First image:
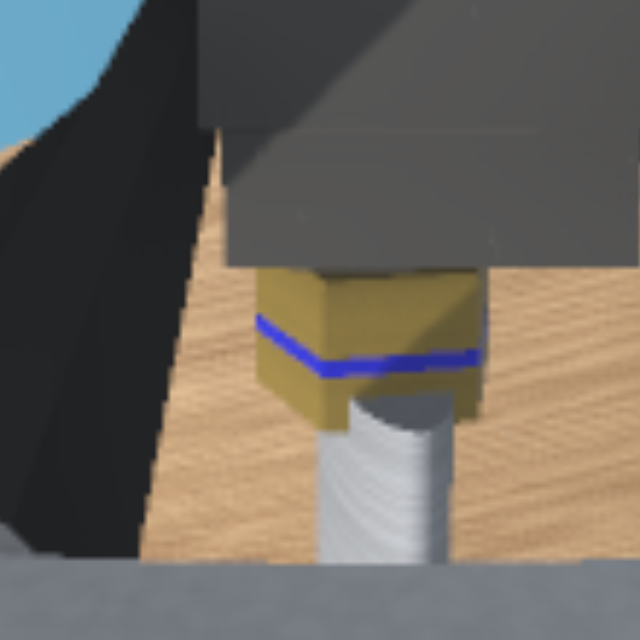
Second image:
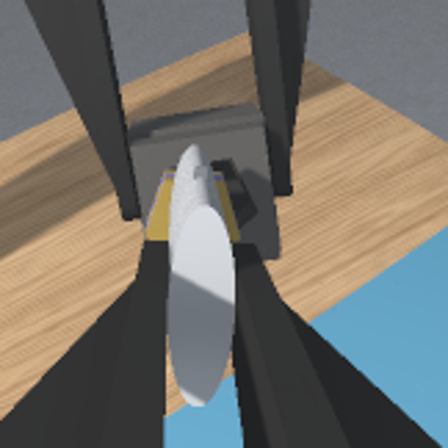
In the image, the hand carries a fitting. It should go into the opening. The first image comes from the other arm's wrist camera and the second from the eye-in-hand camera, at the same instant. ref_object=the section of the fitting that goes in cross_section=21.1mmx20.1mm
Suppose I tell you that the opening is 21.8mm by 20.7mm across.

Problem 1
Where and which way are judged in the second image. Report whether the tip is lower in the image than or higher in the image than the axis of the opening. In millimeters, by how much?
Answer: lower, 0.1 mm
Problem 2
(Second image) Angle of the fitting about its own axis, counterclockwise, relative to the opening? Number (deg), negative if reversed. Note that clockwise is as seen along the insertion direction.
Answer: -11
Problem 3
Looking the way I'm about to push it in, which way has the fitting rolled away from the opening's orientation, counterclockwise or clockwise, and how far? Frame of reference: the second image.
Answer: Clockwise, 11°.
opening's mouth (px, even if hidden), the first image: [424, 207]
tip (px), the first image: [381, 245]
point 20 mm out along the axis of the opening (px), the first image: [422, 421]
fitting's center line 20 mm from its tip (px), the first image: [380, 456]
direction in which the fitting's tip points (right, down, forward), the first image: [0.00, -0.99, -0.15]
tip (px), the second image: [192, 207]
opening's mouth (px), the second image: [207, 204]
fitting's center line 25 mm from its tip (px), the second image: [194, 237]
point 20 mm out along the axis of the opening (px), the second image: [211, 225]
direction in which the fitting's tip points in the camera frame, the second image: [0.00, -0.31, 0.95]
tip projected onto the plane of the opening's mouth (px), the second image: [191, 204]
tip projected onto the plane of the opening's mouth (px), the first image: [381, 209]
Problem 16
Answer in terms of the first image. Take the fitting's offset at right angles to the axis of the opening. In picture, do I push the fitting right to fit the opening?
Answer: Yes
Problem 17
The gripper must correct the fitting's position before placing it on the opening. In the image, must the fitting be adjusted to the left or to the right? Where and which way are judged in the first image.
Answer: To the right
